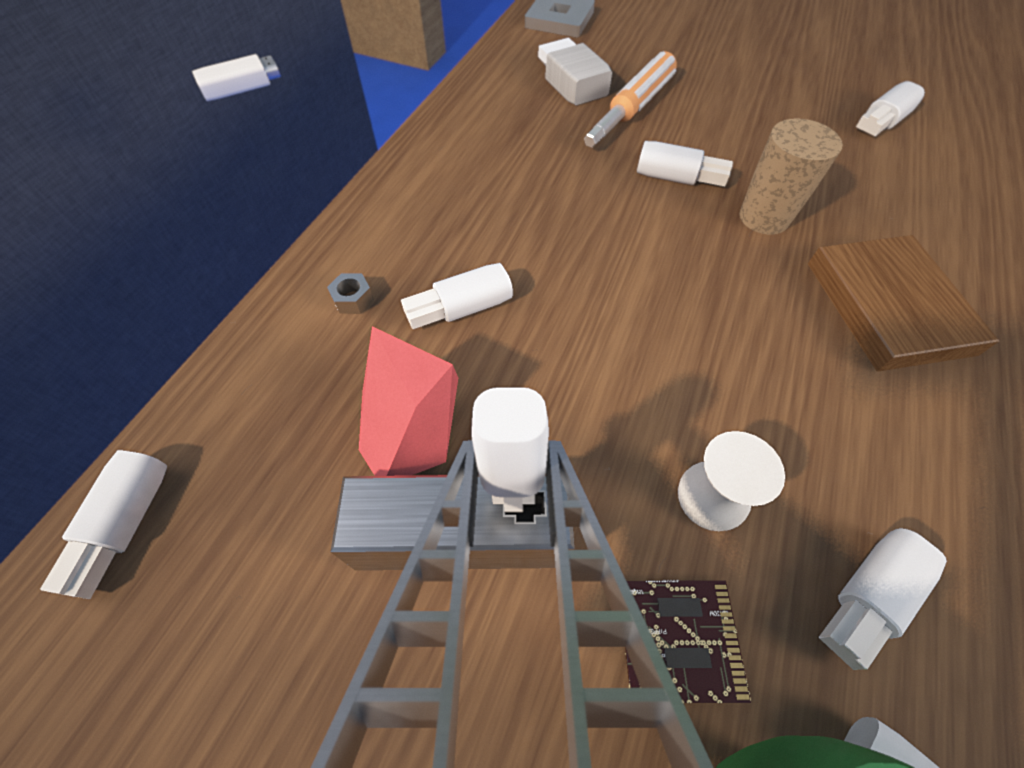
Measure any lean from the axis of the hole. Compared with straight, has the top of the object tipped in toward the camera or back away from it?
It has tipped 2.1 degrees back away from the camera.

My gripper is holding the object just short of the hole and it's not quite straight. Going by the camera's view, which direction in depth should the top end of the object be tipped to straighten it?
Toward the camera

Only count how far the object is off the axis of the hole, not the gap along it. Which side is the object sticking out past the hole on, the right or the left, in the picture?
left

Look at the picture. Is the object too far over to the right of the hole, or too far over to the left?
left
